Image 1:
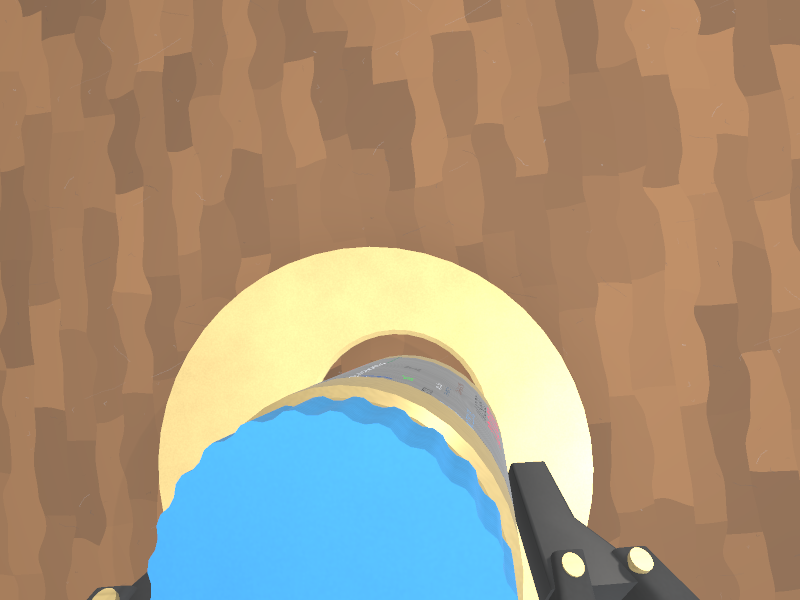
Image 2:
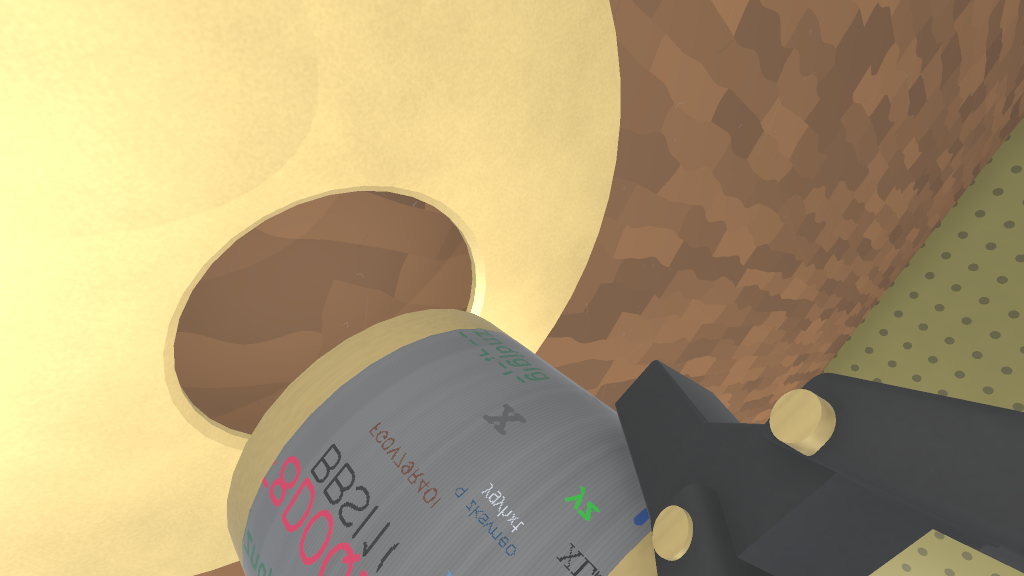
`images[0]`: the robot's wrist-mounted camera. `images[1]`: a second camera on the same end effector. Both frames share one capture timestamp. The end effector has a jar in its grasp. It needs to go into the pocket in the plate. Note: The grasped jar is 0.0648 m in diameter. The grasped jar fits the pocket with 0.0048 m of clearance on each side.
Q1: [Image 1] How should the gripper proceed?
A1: Swing the jar's back end 8° to the right, pivoting on its leading end. Shift the jar 6 mm to the left. Then slide it straight in.
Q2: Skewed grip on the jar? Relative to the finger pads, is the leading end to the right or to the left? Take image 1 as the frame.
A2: right
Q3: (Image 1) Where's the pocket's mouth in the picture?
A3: [396, 420]
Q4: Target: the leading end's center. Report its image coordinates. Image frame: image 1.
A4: [409, 446]
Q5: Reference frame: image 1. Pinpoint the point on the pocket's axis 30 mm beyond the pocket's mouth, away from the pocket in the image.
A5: [391, 442]
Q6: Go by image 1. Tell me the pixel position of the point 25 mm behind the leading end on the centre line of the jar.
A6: [394, 472]
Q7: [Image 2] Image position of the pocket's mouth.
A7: [354, 334]
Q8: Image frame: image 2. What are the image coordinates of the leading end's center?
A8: [394, 442]
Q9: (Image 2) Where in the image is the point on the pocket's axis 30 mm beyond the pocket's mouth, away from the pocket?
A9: [411, 416]
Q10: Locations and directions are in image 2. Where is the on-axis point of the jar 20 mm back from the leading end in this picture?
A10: [448, 507]
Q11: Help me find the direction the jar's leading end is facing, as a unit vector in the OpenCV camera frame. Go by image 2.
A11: [-0.66, -0.41, 0.64]
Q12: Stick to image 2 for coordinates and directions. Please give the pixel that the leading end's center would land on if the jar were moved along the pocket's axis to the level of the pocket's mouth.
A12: [339, 354]
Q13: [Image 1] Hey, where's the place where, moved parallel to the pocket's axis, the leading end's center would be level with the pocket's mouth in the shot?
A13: [411, 423]
